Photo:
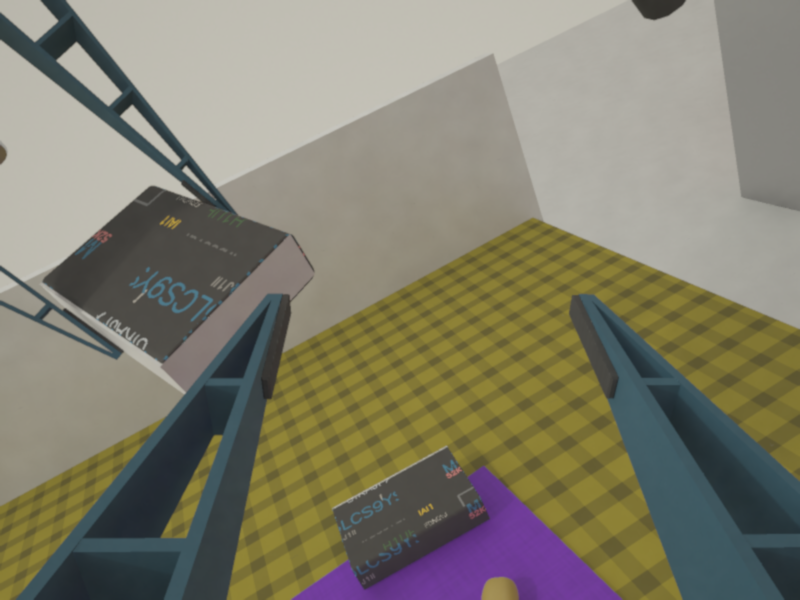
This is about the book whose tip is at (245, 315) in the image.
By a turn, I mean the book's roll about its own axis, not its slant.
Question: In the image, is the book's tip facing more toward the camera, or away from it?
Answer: toward
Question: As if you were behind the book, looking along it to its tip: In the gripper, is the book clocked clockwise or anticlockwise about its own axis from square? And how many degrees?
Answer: 6° anticlockwise
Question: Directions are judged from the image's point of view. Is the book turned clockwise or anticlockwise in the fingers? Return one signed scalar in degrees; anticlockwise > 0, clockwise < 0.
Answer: -6
